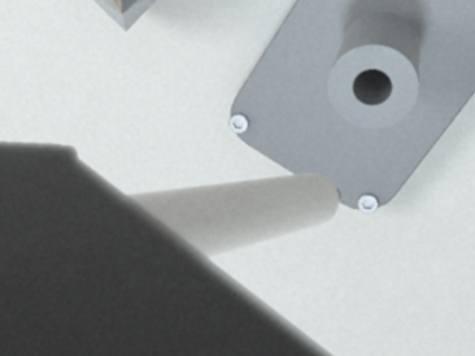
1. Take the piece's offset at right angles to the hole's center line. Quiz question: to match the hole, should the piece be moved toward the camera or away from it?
Toward it

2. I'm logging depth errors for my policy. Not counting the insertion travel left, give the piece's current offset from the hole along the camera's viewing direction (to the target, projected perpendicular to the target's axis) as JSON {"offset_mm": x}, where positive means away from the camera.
{"offset_mm": 3.6}

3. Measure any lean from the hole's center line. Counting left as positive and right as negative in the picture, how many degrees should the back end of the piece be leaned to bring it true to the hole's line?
-13.4°

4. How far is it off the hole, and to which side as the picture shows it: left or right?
1.7 mm to the left

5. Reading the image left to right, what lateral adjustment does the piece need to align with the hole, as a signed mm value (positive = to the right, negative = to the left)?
+1.7 mm

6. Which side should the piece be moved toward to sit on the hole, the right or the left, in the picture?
right

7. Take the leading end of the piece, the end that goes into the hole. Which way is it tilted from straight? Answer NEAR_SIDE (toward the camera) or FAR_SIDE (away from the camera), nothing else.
FAR_SIDE
